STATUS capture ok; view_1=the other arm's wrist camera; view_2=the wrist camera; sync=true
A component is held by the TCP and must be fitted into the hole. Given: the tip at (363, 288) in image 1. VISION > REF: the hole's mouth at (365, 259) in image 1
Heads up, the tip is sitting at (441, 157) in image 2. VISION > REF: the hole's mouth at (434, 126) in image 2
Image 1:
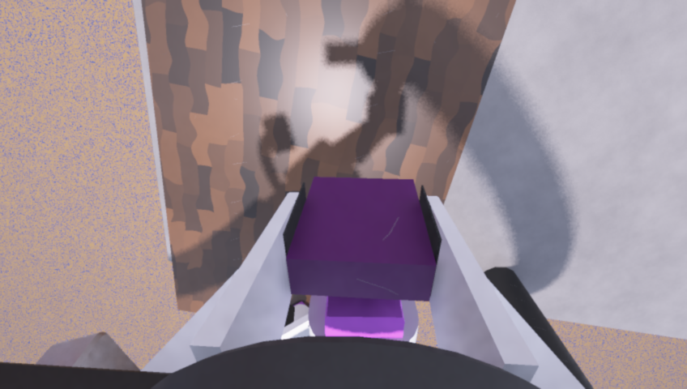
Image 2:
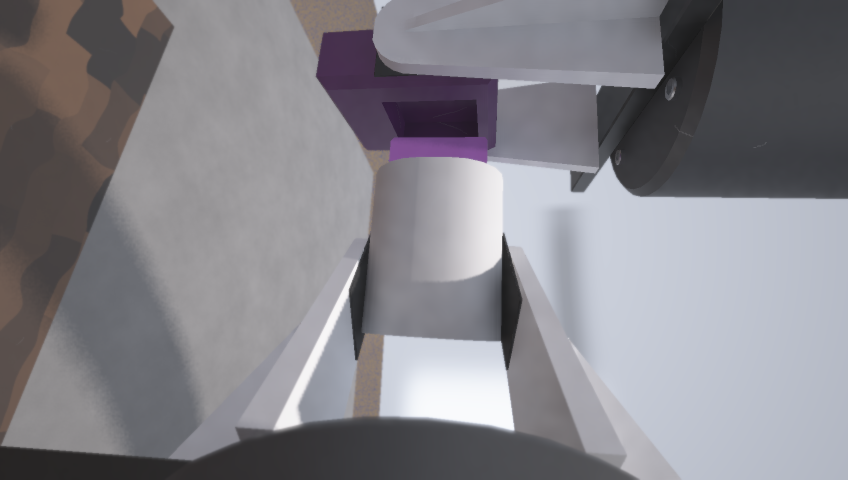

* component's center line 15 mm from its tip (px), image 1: (362, 316)
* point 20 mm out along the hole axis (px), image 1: (364, 299)
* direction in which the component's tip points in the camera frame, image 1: [-0.01, -0.87, -0.49]
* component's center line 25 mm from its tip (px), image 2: (437, 241)
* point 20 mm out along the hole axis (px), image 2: (429, 188)
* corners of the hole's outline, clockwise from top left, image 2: (381, 102), (476, 99), (479, 146), (402, 147)
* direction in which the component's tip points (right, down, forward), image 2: [0.06, -0.97, 0.23]
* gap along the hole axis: 10.5 mm
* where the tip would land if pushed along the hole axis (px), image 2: (444, 125)
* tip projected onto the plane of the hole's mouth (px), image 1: (363, 265)
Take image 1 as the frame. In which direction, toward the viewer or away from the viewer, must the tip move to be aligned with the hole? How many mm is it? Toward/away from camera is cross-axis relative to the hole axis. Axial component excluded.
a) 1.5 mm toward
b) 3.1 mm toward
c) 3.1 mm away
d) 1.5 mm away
c
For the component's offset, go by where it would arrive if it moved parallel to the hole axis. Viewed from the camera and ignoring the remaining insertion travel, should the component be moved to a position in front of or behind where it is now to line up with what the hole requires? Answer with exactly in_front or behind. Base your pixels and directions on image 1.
behind
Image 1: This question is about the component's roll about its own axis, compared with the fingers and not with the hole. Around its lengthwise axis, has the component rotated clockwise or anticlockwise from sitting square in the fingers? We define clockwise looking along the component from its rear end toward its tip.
anticlockwise
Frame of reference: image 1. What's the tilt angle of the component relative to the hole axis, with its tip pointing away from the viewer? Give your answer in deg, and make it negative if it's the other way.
1
